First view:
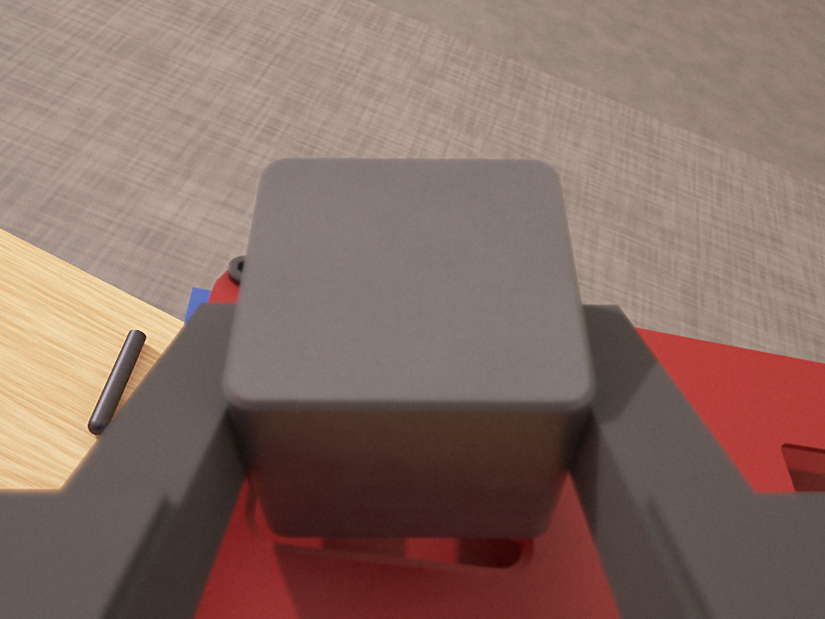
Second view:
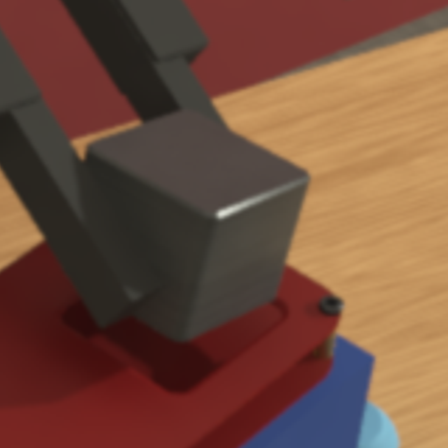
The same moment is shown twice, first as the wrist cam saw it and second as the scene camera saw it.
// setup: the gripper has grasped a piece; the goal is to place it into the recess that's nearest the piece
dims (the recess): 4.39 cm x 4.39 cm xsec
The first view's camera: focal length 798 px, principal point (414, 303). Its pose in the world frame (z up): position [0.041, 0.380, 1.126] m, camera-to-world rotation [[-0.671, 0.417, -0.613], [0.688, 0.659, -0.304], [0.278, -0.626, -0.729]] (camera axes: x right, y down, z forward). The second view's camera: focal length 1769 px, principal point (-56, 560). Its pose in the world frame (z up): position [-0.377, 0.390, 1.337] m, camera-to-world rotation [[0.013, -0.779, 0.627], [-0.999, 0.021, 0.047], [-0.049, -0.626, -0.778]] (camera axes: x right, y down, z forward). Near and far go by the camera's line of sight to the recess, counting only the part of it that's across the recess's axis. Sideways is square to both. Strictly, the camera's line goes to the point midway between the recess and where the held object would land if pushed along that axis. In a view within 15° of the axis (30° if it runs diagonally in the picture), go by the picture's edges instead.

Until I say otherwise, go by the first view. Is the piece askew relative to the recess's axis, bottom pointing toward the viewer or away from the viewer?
Away
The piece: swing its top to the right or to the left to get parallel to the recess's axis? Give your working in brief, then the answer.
Bottom at (409, 414)
30 mm back along its center line: (409, 295)
If it were straight, that would be at (469, 298)
The difference has a component of 53.9 px to the left
At about 7.44 px/mm, that's 53.9 / 7.44 = 7.2 mm
Its top leans asin(7.2 / 30) = 14° that way, so its bottom points to the right
So: Right
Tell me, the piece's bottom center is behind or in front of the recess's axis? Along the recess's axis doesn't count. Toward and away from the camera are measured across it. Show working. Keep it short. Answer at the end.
The first view: bottom at (409, 414), recess at (396, 431)
The second view: bottom at (168, 284), recess at (171, 312)
Let g be the gap along the axis, d the offset away from the first view's camera, and s the offset to the right in the first view
s ≈ 0.5 mm
In the first view it looks 3.4 mm out along the axis: 0.56 g + 0.83 d = 3.4
In the second view it looks 7.1 mm out along the axis: 0.73 g - 0.6 d - 0.32 s = 7.1
Solving: g = 8.6 mm, d = -1.7 mm
So: In front
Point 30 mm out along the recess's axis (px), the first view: (450, 326)
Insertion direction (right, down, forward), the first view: [-0.28, 0.63, 0.73]
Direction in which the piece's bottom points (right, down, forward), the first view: [-0.01, 0.64, 0.77]
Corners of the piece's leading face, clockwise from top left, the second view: (59, 270), (159, 230), (276, 298), (178, 344)
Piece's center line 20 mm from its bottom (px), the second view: (185, 216)
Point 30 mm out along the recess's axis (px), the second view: (177, 224)
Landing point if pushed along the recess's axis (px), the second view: (166, 308)
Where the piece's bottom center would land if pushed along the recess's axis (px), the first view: (395, 440)
